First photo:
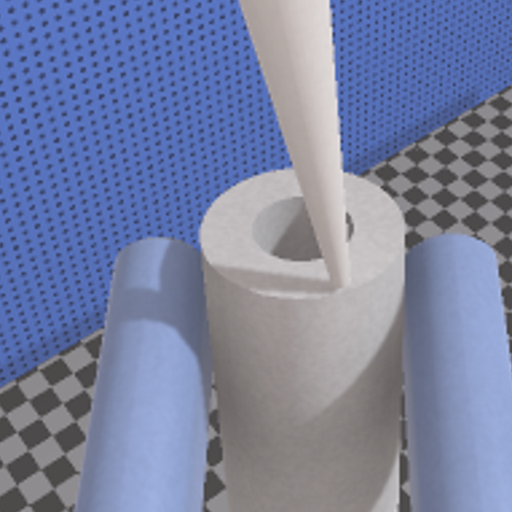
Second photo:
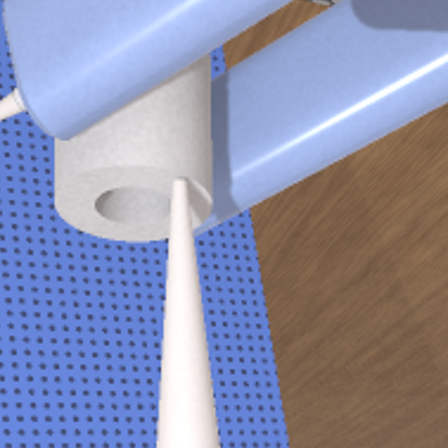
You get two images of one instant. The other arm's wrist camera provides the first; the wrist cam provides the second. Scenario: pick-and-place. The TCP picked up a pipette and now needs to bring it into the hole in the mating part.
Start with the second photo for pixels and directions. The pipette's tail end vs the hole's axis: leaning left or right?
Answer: Right
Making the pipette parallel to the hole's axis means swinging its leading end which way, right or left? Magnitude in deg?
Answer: 1.6° right
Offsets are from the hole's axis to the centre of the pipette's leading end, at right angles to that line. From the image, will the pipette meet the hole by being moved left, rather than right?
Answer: Yes
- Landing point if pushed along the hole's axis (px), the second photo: (179, 176)
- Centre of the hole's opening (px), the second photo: (133, 206)
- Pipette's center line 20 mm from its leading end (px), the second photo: (184, 330)
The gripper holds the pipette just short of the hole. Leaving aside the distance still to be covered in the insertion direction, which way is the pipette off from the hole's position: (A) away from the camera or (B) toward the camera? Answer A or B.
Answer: B
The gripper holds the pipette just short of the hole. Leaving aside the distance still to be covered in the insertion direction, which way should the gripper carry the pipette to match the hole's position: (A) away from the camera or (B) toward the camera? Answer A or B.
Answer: A
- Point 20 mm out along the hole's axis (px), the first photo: (296, 71)
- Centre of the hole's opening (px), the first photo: (302, 227)
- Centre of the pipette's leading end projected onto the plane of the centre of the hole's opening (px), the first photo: (341, 288)
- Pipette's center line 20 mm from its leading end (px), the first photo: (307, 113)
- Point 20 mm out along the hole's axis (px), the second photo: (134, 339)
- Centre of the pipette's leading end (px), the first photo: (341, 281)
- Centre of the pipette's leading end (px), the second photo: (179, 182)
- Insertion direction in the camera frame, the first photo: [0.03, 0.85, 0.52]
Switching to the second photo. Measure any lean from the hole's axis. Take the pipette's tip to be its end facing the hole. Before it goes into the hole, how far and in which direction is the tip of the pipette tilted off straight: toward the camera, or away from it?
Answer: 8.6° toward the camera
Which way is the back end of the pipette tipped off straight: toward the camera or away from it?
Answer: The back end is tipped away from the camera.
